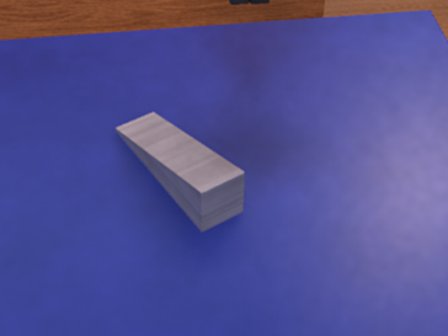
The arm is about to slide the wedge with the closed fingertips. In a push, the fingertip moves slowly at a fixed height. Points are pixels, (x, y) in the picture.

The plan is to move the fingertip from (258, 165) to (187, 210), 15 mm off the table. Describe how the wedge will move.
It slides, and turns clockwise by about 40° (seen from above).
